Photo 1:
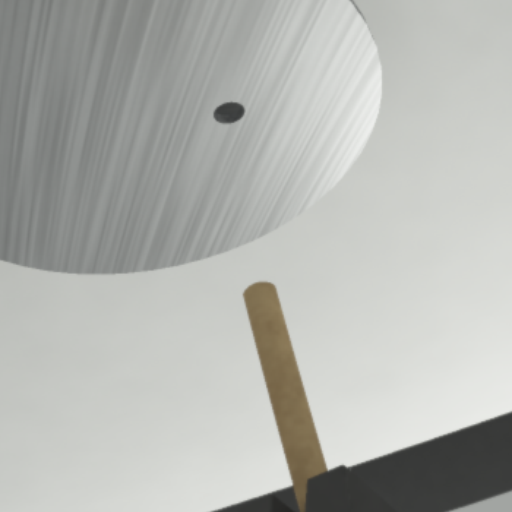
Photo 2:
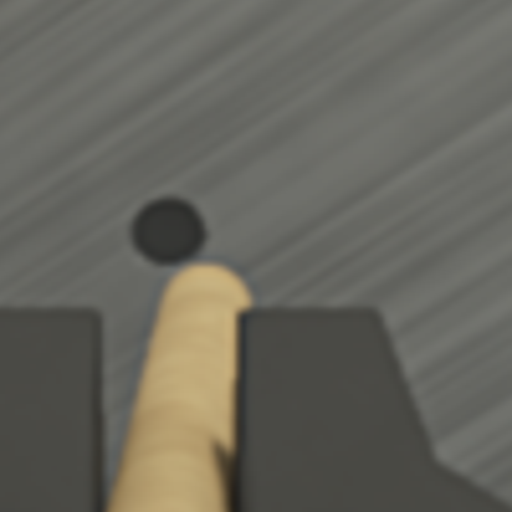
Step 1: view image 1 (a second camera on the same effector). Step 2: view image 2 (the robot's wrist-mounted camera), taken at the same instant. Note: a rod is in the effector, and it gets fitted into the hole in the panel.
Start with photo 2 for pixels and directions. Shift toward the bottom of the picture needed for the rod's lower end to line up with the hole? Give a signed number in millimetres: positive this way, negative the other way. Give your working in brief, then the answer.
Tip at [206, 307], hole at [168, 234]
Gap along the axis ≈ 41.9 mm
Pushed straight in, it lands at [199, 212]
Its miss has a component of 22.2 px toward the top of the picture
Scale that way ≈ 11.2 px/mm
Offset = 22.2 / 11.2 = 2.0 mm
So: 2.0
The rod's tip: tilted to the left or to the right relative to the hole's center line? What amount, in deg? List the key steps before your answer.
Tip at [206, 307]
50 mm back along its center line: [173, 500]
If it were straight, that would be at [220, 502]
The difference has a component of 46.7 px to the left
At about 19.43 px/mm, that's 46.7 / 19.43 = 2.4 mm
Its back end leans asin(2.4 / 50) = 3° that way, so its tip points to the right
So: Right, 3°
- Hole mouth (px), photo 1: [229, 113]
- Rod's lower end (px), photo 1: [258, 289]
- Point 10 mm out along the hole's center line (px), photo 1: [236, 148]
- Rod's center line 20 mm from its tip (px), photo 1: [284, 383]
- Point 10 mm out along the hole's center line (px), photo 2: [168, 254]
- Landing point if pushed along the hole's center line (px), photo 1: [225, 123]
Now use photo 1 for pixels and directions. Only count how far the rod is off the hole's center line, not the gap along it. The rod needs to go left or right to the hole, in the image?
Right
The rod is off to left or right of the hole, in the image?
Left
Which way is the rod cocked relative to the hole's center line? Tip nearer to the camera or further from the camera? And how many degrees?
Further, 1°
